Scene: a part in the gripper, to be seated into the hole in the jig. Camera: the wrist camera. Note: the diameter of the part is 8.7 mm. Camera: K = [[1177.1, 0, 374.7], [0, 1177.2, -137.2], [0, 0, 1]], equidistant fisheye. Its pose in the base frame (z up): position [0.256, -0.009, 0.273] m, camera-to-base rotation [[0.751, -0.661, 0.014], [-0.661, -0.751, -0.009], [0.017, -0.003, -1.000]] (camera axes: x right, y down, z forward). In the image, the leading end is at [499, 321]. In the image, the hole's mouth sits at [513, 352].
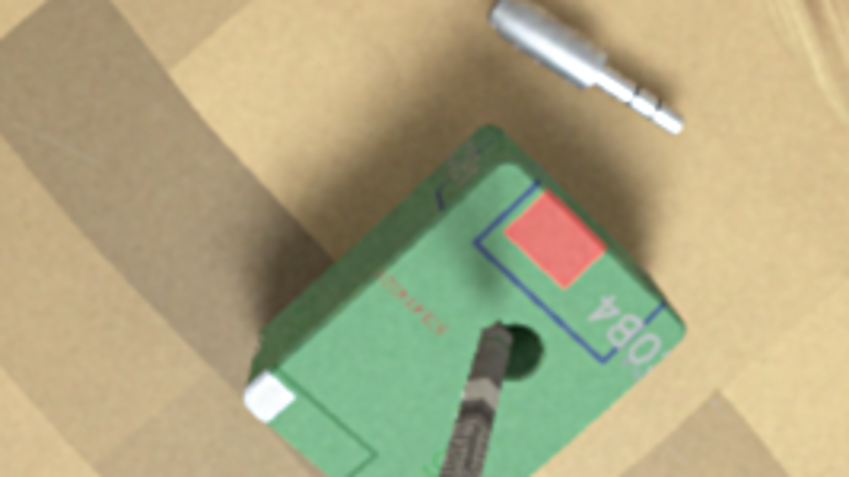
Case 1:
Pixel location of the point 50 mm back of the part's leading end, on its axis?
[476, 411]

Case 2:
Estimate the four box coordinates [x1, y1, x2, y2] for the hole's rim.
[483, 324, 543, 378]

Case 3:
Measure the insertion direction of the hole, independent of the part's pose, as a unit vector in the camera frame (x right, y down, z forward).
[-0.02, 0.00, 1.00]

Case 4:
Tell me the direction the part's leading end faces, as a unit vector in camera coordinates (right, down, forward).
[0.19, -0.02, 0.98]

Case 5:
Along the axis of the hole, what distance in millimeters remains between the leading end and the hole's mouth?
2.9 mm

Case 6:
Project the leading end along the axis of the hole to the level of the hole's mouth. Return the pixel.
[498, 317]

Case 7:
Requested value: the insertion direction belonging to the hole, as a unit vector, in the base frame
[0.00, 0.00, -1.00]

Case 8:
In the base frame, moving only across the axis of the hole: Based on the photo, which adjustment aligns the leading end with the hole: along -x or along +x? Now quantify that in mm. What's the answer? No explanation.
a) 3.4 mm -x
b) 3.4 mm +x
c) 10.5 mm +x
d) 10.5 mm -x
a

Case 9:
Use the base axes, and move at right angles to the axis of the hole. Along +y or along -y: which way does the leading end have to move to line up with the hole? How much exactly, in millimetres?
-y, 10.2 mm

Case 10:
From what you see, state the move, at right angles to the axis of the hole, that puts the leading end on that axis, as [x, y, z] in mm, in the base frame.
[-3.4, -10.2, 0.0]

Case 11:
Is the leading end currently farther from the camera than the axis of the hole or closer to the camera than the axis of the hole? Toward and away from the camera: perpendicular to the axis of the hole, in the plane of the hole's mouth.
closer

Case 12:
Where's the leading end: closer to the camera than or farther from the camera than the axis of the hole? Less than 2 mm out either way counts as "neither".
closer

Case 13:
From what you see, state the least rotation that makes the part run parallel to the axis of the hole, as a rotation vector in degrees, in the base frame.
[7, 10, 0]

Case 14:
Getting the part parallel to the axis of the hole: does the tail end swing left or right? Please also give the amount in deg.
right, 12 deg

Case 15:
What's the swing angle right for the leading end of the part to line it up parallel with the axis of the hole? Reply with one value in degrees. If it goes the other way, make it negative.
-12
